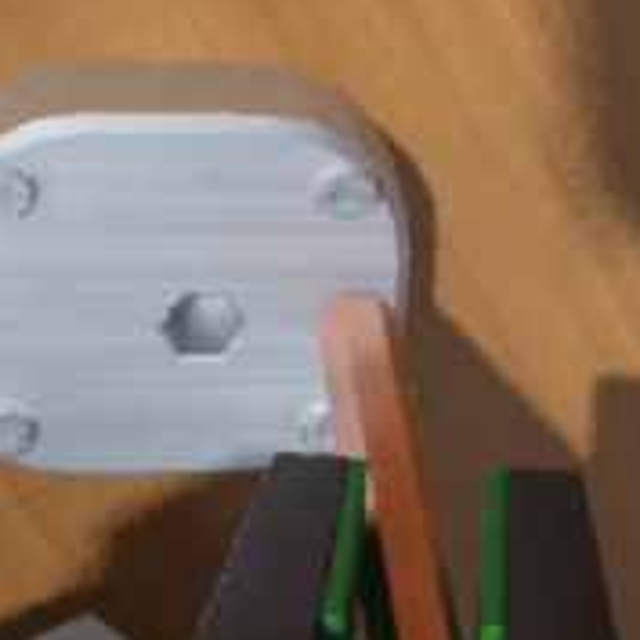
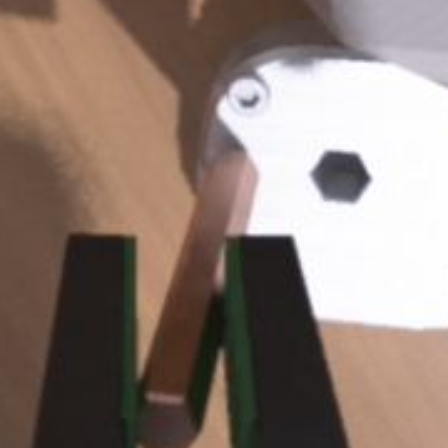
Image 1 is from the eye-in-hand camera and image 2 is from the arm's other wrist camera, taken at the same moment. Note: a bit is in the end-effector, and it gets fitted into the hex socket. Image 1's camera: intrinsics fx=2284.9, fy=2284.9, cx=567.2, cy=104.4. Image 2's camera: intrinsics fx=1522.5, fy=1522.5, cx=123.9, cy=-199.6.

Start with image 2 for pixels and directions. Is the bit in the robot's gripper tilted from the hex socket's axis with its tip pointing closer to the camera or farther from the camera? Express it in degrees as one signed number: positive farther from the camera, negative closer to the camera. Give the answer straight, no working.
0
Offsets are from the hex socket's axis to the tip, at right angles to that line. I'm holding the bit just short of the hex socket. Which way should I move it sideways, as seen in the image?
Right.
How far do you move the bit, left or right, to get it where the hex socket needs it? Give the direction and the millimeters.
11.4 mm right
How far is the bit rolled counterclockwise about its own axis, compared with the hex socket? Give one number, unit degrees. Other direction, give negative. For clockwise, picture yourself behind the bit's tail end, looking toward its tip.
0
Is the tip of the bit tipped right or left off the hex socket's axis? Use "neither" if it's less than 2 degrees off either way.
neither
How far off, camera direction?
2.0 mm too far from the camera.
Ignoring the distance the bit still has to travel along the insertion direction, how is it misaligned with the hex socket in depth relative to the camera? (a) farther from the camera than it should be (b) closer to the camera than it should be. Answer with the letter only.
a
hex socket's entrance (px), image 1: [203, 327]
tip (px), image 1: [354, 322]
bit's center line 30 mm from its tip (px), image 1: [399, 559]
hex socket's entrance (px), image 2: [340, 177]
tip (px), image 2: [233, 171]
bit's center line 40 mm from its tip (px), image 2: [180, 367]
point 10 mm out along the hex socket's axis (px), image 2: [336, 217]
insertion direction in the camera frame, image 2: [0.18, -0.18, 0.97]
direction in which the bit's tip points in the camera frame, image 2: [0.18, -0.18, 0.97]
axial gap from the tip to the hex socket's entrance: 0.2 mm
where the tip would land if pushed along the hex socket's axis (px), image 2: [233, 170]
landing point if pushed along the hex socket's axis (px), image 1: [354, 321]
